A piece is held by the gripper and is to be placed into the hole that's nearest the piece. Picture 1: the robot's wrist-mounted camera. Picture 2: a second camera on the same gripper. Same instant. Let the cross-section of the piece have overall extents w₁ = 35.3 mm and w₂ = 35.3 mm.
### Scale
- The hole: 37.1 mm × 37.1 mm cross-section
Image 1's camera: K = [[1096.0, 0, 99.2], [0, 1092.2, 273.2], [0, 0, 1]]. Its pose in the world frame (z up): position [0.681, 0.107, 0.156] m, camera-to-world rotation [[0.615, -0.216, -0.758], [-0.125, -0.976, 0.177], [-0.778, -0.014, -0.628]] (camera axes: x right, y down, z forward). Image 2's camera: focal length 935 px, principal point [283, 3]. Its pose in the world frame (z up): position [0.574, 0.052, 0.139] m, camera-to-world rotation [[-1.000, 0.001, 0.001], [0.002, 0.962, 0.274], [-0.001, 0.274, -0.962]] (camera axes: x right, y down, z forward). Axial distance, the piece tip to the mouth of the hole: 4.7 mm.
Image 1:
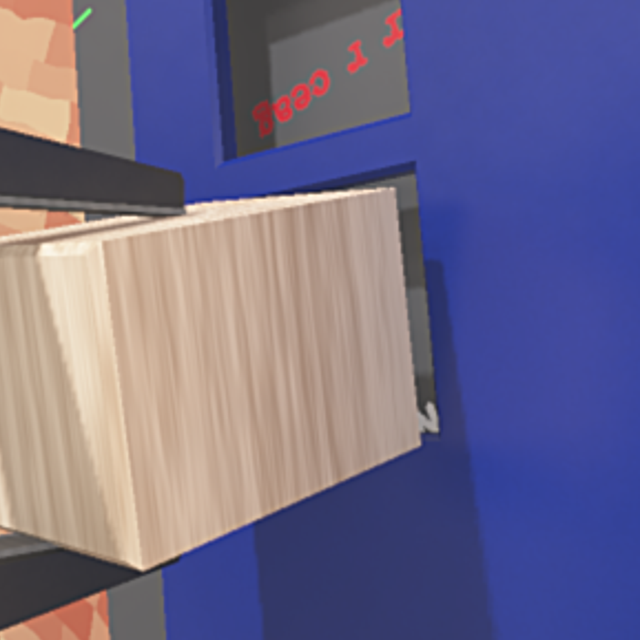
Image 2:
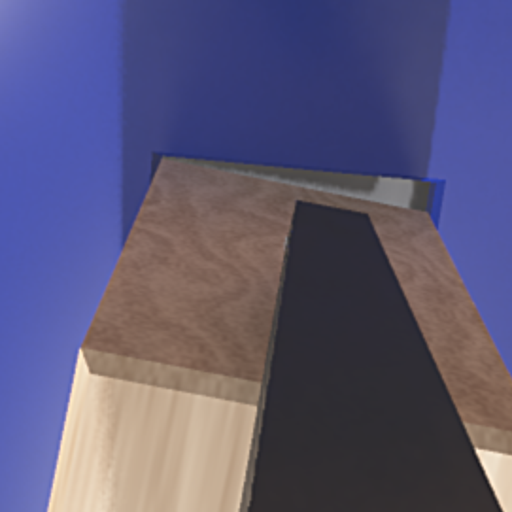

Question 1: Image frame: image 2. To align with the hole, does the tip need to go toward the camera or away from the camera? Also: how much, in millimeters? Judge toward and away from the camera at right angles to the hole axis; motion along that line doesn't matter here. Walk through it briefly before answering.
Image 2: tip at [267, 309], hole at [284, 294]
Image 1: tip at [309, 313], hole at [317, 311]
Let g be the gap along the axis, d the offset away from image 2's camera, and s the offset to the right in image 2
s ≈ -2.2 mm
In image 2 it looks 1.9 mm out along the axis: 0.55 g + 0.84 d + 0.01 s = 1.9
In image 1 it looks 0.4 mm across the axis (down is positive): -0.99 d + 0.16 s = 0.4
Solving: g = 4.7 mm, d = -0.8 mm
Answer: Away, 0.8 mm

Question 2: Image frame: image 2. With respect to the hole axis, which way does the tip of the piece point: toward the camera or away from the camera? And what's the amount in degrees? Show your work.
If it were straight, the piece would be seen about 34° from end-on
It's seen about 24° from end-on
Its rear end leans 34 - 24 = 10° toward the camera, so its tip points away from the camera
Answer: Away, 10°

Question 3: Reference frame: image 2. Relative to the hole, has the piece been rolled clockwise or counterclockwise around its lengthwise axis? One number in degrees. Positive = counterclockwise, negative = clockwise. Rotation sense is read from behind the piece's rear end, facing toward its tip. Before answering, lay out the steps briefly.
Across its tip, its midline runs from [146, 285] to [388, 333]
Matched to the hole, that would run from [144, 297] to [390, 321]
So it's rolled about 6° clockwise
Answer: -6

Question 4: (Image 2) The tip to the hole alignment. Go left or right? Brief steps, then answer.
Tip at [267, 309], hole at [284, 294]
Gap along the axis ≈ 4.7 mm
Pushed straight in, it lands at [268, 289]
Its miss has a component of 16.0 px left
Scale that way ≈ 7.25 px/mm
Offset = 16.0 / 7.25 = 2.2 mm
Answer: Right
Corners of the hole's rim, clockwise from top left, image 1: [222, 209], [410, 168], [434, 434], [238, 433]
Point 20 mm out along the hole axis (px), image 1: [224, 312]
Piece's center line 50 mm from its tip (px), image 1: [42, 389]
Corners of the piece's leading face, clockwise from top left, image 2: [170, 166], [415, 216], [361, 447], [122, 401]
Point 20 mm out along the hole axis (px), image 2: [284, 392]
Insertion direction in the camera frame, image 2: [0.00, -0.27, 0.96]
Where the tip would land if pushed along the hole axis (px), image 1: [330, 313]
